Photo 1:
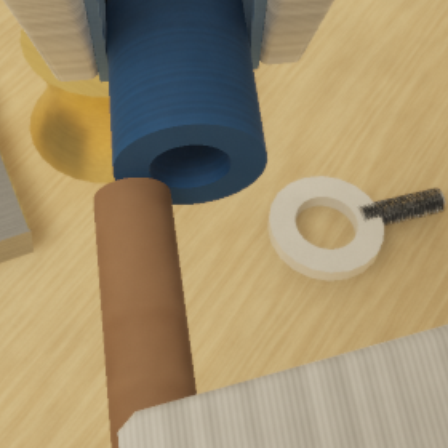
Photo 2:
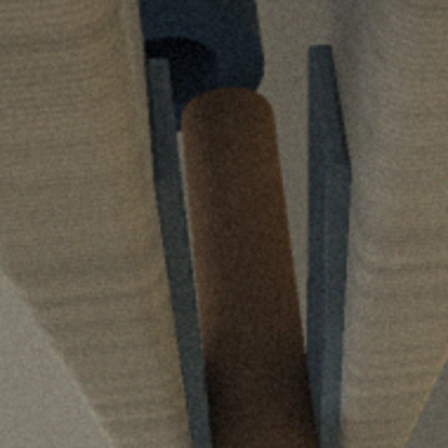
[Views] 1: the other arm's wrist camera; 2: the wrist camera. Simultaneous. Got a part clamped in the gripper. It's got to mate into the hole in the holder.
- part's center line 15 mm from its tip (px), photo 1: (143, 312)
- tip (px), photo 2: (227, 119)
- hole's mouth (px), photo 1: (190, 167)
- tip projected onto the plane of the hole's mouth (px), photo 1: (131, 193)
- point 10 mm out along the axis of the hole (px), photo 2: (179, 153)
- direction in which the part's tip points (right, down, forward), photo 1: [-0.11, -0.78, 0.61]
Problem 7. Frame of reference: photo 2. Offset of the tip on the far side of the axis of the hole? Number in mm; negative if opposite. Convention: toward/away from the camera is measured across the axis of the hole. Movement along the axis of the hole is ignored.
+7.5
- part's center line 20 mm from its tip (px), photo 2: (245, 277)
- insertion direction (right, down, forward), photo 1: [-0.08, -0.79, 0.61]
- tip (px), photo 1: (132, 197)
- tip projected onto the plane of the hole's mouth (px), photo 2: (227, 115)
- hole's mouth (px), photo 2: (171, 71)
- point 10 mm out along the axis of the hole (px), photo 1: (198, 242)
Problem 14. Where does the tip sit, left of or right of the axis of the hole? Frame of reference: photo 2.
right
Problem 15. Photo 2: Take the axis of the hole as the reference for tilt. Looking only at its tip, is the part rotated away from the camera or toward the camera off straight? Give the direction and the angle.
Away from the camera, 2°
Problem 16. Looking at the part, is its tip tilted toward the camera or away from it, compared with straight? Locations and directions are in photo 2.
away
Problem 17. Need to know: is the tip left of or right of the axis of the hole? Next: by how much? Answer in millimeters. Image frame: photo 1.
7.4 mm left
